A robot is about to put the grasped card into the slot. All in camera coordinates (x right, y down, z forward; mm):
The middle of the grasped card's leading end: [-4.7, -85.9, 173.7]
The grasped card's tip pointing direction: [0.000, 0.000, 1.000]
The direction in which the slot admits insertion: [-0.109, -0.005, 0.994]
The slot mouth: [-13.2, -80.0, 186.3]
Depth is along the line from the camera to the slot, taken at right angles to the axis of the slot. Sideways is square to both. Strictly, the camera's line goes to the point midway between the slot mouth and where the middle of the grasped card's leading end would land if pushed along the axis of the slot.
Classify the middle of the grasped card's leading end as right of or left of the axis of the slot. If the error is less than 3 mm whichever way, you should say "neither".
Right
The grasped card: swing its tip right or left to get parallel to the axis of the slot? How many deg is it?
Left, 6°
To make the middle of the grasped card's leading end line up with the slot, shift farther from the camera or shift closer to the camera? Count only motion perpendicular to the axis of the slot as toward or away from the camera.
Closer
